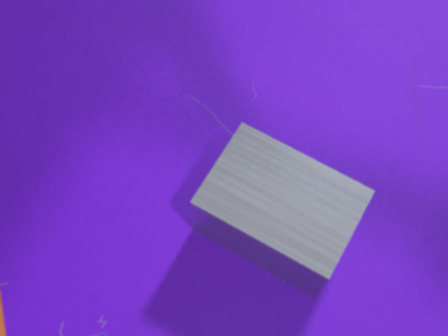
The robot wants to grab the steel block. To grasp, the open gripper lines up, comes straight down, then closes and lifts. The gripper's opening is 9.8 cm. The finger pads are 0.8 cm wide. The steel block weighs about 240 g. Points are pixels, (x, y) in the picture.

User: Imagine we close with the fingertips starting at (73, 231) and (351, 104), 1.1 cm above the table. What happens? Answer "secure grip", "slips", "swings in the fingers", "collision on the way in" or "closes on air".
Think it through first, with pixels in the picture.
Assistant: Way in: clear.
The fingers overlap it by 1.3 cm from their tips.
They meet a corner or a slope.
That's too steep for friction to hold.
Answer: slips
